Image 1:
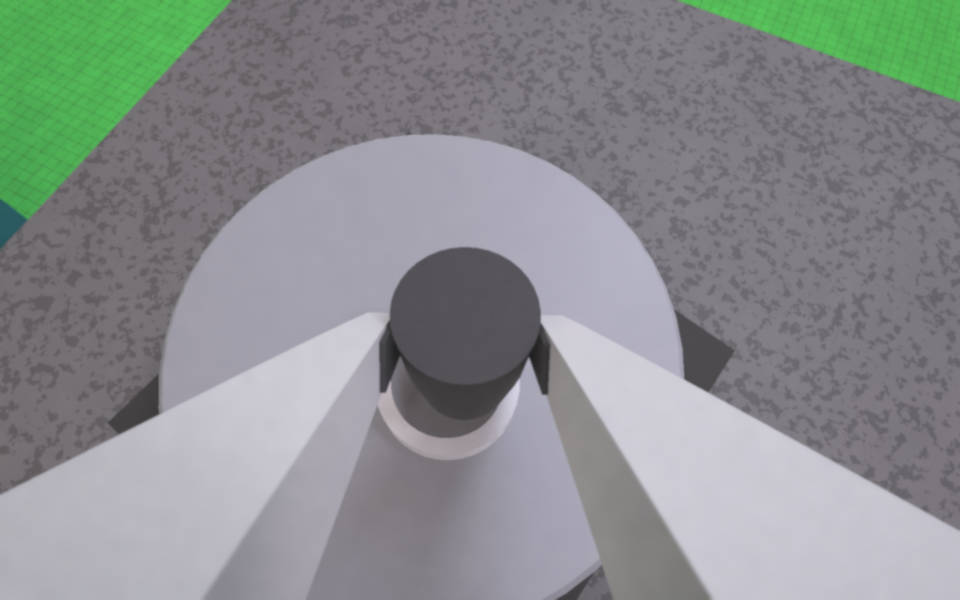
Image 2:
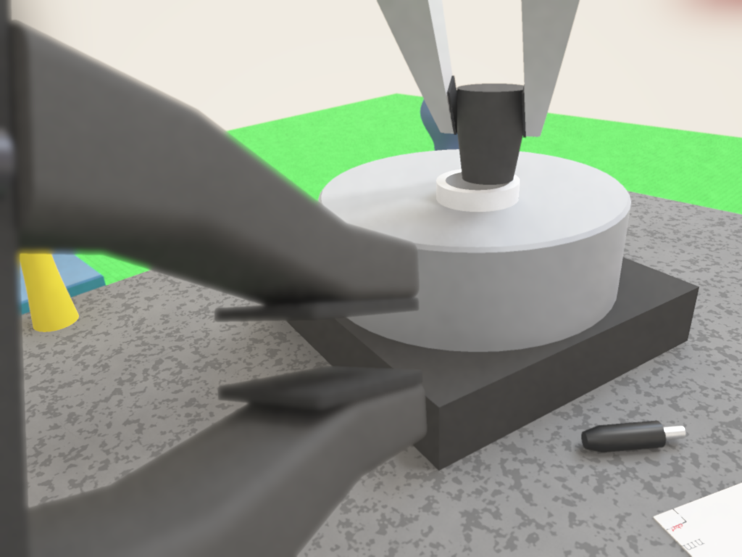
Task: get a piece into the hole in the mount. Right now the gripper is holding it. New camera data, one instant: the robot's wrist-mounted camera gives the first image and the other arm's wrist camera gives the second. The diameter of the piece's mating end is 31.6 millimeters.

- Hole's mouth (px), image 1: [447, 381]
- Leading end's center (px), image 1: [464, 376]
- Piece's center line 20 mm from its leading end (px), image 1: [464, 351]
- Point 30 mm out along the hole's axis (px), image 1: [444, 347]
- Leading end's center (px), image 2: [487, 178]
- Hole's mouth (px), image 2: [477, 180]
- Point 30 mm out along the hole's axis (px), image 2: [479, 119]
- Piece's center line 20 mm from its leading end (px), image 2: [489, 138]
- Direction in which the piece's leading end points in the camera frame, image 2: [0.02, 0.91, 0.40]
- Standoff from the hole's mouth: 0.8 mm
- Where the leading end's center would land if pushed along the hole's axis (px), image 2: [487, 179]
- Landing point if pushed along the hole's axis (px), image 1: [464, 377]
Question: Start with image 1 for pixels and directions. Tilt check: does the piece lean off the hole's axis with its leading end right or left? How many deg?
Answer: 0°
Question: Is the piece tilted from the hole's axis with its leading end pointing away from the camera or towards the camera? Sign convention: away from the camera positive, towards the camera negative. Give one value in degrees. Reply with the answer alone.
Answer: -3
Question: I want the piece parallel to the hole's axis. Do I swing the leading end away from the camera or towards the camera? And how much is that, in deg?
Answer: 3° away
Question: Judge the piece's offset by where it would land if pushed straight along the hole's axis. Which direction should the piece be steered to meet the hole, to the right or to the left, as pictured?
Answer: It should be steered to the left.
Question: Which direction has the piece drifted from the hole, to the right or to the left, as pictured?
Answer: It has drifted to the right.
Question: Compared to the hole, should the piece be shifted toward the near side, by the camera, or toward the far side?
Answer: Toward the near side, 0.9 mm.
